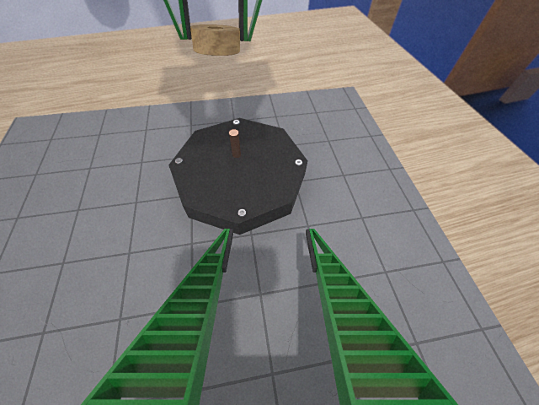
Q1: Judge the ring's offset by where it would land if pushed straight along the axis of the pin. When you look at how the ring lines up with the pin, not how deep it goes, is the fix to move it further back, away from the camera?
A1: Yes

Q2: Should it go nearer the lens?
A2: No

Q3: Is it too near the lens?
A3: Yes

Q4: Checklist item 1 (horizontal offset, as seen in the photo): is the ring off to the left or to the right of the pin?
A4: Left

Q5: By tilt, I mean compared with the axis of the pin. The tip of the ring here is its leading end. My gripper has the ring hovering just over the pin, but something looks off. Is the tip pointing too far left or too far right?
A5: Too far left.

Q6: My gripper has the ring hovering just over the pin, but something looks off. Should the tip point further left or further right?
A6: Further right.

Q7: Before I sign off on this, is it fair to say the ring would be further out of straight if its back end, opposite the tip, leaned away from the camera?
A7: Yes
